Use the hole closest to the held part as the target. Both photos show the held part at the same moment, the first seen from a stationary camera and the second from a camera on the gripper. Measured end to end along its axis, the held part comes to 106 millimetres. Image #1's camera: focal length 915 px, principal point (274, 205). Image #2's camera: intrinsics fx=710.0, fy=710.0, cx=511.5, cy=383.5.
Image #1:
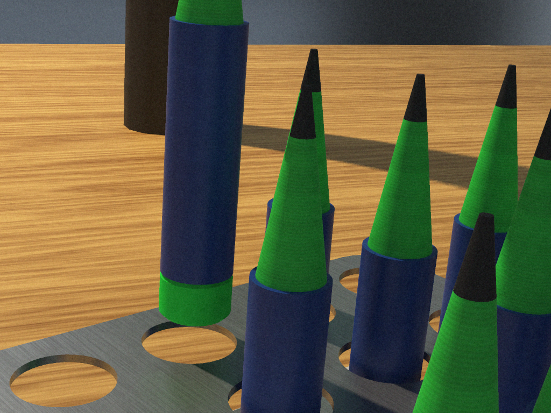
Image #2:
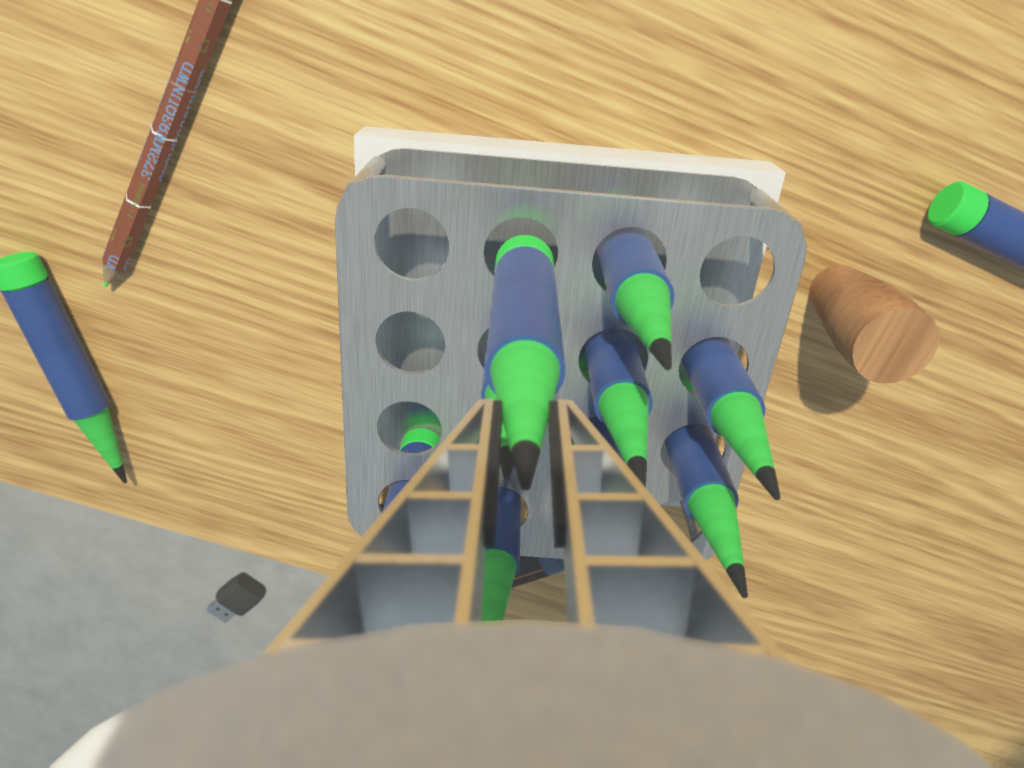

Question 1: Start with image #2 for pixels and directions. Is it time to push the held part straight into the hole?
Yes. It's lined up and straight, so push it straight in.
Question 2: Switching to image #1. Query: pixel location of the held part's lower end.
(194, 312)
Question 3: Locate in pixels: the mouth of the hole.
(189, 340)
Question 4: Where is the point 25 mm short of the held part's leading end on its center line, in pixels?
(199, 210)
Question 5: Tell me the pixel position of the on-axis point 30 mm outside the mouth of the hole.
(194, 219)
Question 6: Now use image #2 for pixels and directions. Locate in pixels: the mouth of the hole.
(520, 254)
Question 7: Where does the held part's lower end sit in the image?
(524, 262)
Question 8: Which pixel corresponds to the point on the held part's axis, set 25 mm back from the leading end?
(524, 294)
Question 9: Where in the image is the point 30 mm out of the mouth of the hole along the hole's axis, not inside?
(519, 291)
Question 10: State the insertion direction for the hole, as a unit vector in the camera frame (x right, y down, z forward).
[0.02, -0.49, 0.87]
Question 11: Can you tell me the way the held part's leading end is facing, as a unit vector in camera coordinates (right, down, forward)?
[0.01, -0.49, 0.87]
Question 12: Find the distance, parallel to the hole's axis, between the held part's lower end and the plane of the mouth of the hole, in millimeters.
7.0 mm
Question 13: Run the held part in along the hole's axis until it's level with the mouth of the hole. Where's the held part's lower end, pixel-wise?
(524, 254)
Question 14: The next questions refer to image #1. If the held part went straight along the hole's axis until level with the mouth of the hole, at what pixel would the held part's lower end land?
(193, 339)
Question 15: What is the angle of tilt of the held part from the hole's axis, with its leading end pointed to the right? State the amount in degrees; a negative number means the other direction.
0
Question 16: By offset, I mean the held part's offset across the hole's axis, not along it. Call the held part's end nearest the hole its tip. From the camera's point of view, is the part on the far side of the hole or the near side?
The far side
